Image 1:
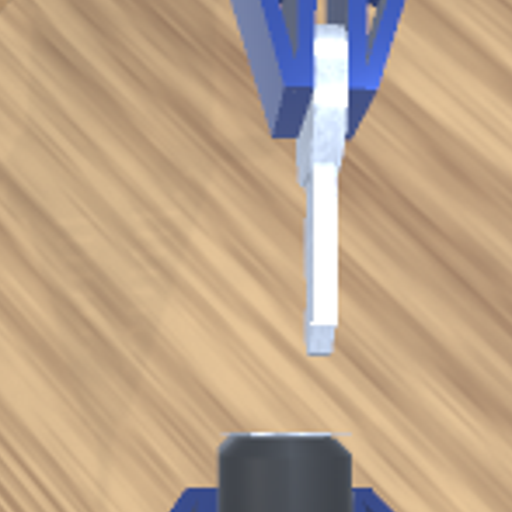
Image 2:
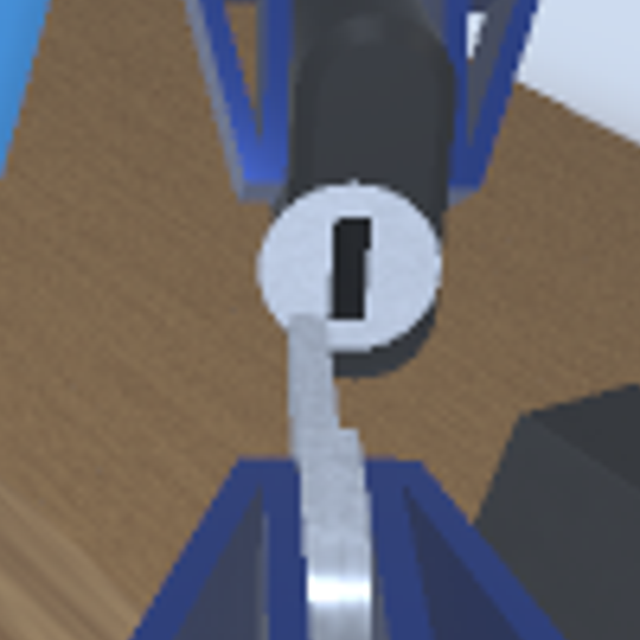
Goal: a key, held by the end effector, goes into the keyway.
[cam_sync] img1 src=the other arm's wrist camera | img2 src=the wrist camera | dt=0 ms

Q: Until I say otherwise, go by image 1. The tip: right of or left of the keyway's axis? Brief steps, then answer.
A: Tip at (318, 354), keyway at (286, 433)
Gap along the axis ≈ 9.2 mm
Pushed straight in, it lands at (319, 432)
Its miss has a component of 33.2 px right
Scale that way ≈ 8.81 px/mm
Offset = 33.2 / 8.81 = 3.8 mm
So: right
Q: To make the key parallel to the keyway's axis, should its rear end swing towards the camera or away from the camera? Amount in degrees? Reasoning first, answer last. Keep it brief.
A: Tip at (318, 354)
30 mm back along its center line: (320, 109)
If it were straight, that would be at (316, 105)
The difference has a component of 3.7 px away from the camera
At about 2.86 px/mm, that's 3.7 / 2.86 = 1.3 mm
Its rear end leans asin(1.3 / 30) = 2° that way, so its tip points towards the camera
So: towards, 2°
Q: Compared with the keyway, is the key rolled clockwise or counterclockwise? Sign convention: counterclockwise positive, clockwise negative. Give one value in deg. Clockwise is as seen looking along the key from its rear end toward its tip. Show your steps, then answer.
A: Across its tip, its midline runs from (307, 354) to (329, 354)
Matched to the keyway, that would run from (307, 354) to (330, 354)
So it's rolled about 1° counterclockwise
So: 1
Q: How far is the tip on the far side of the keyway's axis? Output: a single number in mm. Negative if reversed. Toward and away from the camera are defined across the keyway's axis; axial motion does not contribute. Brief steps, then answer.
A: Image 1: tip at (318, 354), keyway at (286, 433)
Image 2: tip at (304, 347), keyway at (349, 268)
Let g be the gap along the axis, d the offset away from image 1's camera, and s the offset to the right in image 1
s ≈ 3.8 mm
In image 1 it looks 9.2 mm out along the axis: 1.0 g + 0.03 d = 9.2
In image 2 it looks 5.2 mm out along the axis: 0.41 g + 0.85 d - 0.32 s = 5.2
Solving: g = 9.1 mm, d = 3.2 mm
So: 3.2
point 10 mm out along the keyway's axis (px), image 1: (285, 345)
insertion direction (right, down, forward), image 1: [0.00, 1.00, -0.09]
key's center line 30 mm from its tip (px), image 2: (324, 595)
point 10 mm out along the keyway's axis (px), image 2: (361, 322)
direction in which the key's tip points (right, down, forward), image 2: [0.02, -0.37, 0.93]
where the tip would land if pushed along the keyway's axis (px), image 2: (298, 297)
